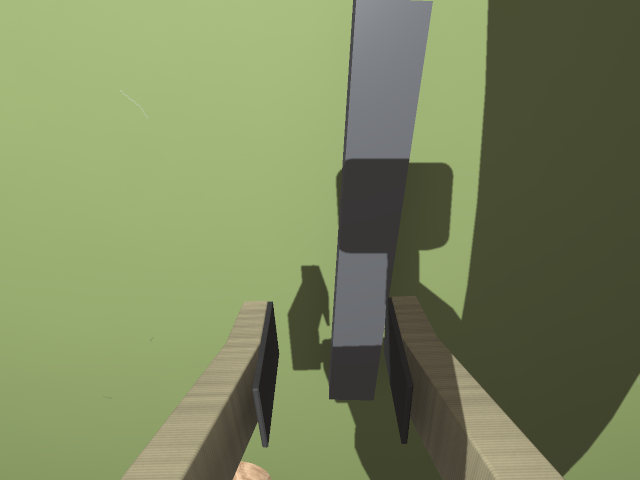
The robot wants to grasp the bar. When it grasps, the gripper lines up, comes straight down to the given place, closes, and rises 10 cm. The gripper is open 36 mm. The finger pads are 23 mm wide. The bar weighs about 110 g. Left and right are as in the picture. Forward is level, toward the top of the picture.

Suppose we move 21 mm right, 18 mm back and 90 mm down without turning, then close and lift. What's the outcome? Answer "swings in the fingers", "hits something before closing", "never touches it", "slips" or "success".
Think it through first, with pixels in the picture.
Open fingertips: (332, 242) and (397, 240)
Their height above the table: 6 mm
Way in: clear.
The fingers overlap it by 11 mm from their tips.
Width at the pads: 30 mm
Once gripped, the pads press on it head-on.
Weight: about 110 g
Center of mass: (365, 244), 1 mm horizontally from the middle of where it's gripped
The pads can hold that.
Answer: success

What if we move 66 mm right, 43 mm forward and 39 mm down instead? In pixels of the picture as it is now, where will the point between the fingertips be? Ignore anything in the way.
(510, 164)

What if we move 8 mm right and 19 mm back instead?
(353, 367)

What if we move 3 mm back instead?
(330, 333)

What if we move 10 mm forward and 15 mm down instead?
(329, 276)
